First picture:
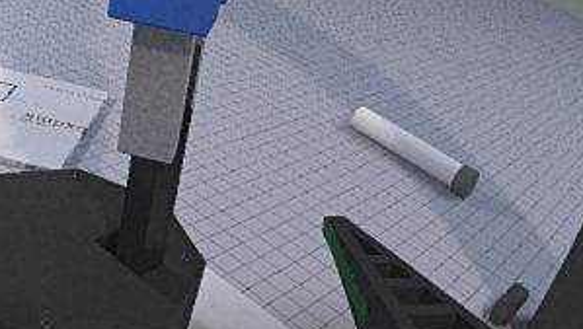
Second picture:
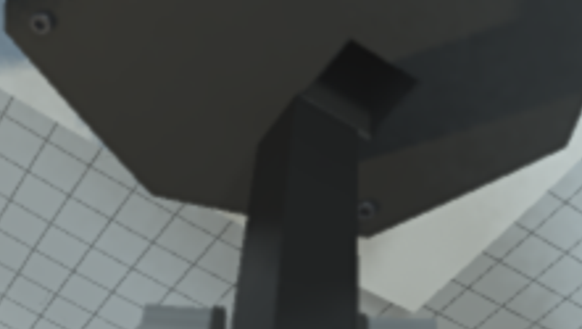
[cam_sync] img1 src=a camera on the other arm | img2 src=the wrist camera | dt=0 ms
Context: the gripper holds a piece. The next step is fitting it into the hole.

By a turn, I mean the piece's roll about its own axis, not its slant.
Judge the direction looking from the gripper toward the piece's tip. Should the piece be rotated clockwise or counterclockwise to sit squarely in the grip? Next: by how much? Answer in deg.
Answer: Counterclockwise, 31 deg
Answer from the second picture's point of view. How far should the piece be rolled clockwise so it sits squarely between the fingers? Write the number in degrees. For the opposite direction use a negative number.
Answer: -31
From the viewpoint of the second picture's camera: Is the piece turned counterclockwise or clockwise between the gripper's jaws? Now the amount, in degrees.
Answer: Clockwise, 31 deg
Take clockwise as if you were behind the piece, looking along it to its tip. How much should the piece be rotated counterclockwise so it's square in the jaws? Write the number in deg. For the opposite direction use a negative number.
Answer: 31
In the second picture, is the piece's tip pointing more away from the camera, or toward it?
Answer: Away
